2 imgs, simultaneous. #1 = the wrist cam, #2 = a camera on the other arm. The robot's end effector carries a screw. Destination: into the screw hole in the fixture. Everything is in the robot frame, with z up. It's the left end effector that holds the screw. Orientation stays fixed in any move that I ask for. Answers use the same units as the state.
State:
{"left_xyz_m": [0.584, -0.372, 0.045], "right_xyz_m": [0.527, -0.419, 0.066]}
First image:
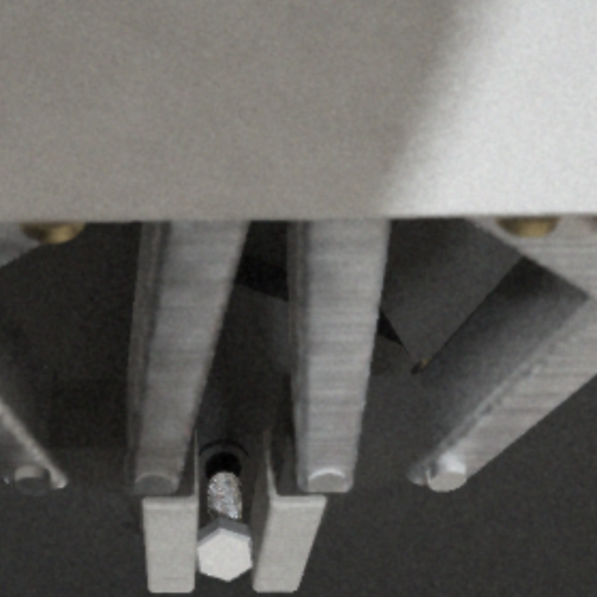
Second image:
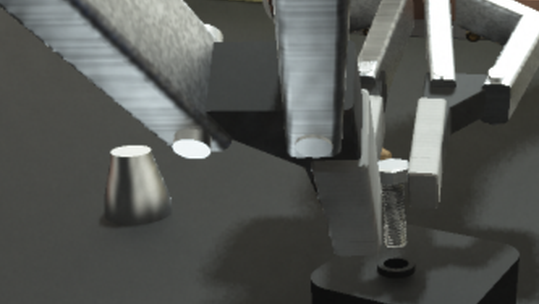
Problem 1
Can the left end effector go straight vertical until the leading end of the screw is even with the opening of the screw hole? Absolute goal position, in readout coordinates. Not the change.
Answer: [0.584, -0.372, 0.039]
